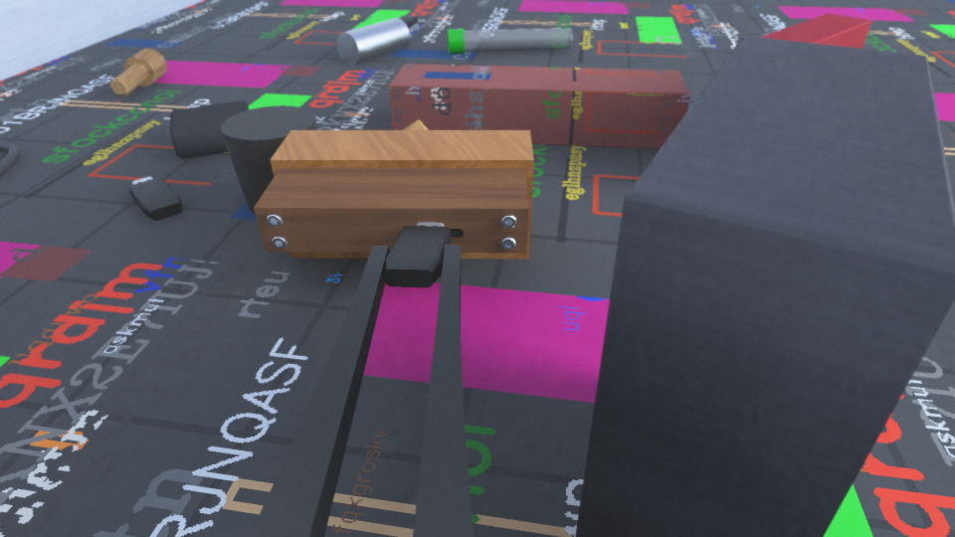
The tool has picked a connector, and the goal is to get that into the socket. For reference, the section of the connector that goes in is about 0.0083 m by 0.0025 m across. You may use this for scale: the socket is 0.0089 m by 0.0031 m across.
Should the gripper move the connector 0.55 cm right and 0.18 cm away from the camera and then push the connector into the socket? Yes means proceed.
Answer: No. Swing the connector's rear end 5° right and 9° away from the camera, pivoting on its leading end. Then make that move, and push it straight in.
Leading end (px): (430, 226)
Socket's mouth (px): (448, 233)
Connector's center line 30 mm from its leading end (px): (412, 269)
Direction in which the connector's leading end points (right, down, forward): [0.08, -0.42, 0.91]
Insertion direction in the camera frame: [0.03, -0.57, 0.82]
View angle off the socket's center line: 32°
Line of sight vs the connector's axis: 23°
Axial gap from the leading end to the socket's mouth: 0.05 cm
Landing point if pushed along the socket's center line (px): (430, 225)
